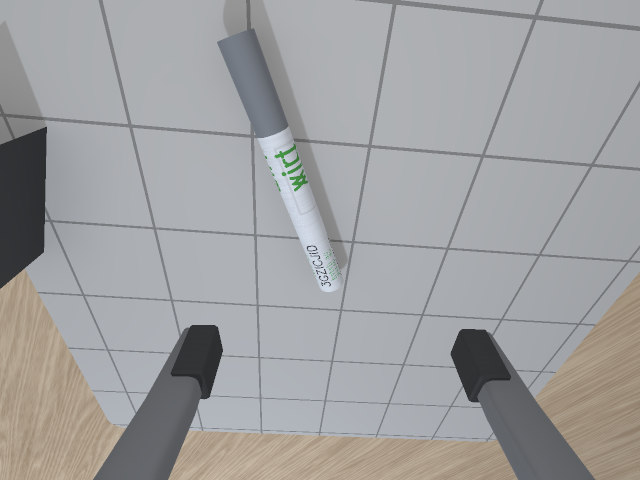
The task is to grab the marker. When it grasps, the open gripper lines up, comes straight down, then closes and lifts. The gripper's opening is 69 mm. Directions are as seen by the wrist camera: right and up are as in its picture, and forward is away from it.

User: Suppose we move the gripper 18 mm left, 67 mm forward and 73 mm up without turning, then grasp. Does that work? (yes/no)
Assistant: yes

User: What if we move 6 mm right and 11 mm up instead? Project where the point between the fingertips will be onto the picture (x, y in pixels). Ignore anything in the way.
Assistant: (358, 302)

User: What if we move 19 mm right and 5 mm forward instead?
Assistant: (398, 334)

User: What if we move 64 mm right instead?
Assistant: (556, 339)
